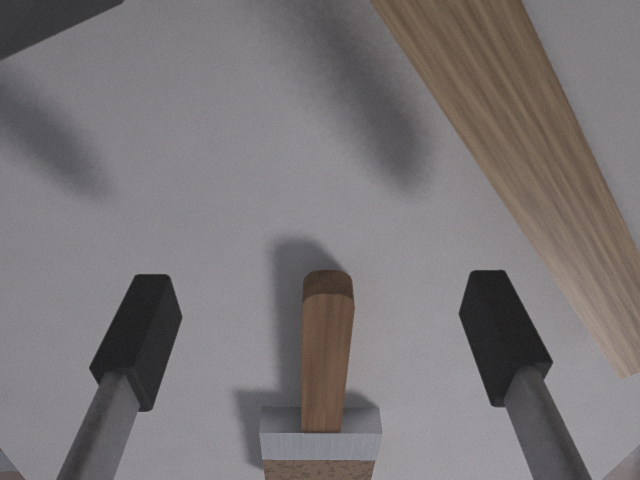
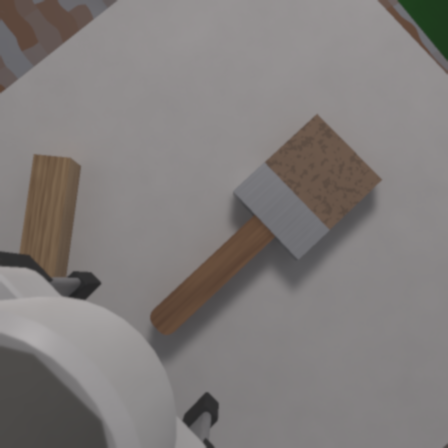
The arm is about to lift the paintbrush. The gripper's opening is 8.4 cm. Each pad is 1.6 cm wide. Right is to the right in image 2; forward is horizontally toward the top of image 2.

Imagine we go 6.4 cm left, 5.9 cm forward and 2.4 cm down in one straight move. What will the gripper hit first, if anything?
The mallet
